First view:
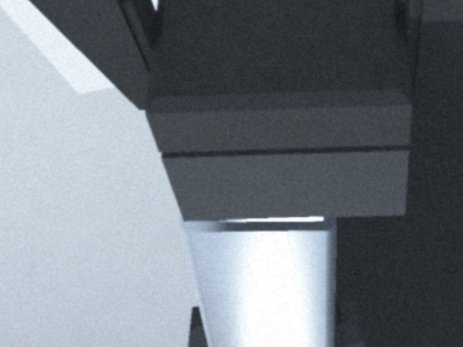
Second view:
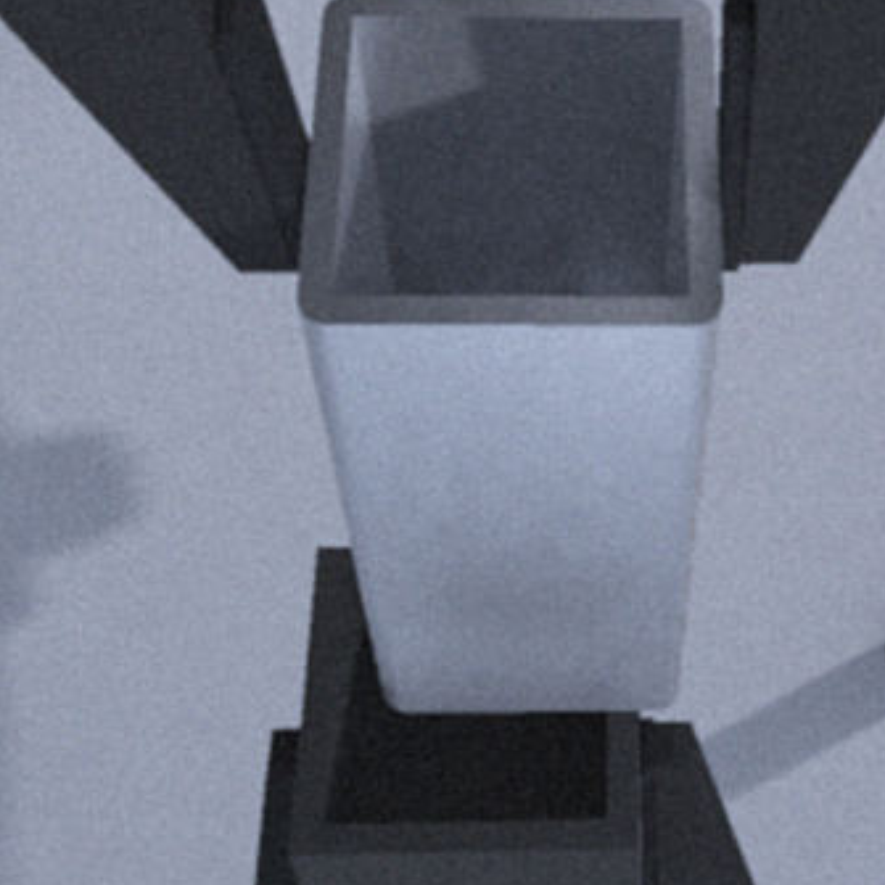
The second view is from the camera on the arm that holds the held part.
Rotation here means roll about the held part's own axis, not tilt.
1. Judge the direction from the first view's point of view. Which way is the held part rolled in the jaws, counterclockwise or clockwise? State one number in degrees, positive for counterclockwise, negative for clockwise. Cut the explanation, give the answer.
0
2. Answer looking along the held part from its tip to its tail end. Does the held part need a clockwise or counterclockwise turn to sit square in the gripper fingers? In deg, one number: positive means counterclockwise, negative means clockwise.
0
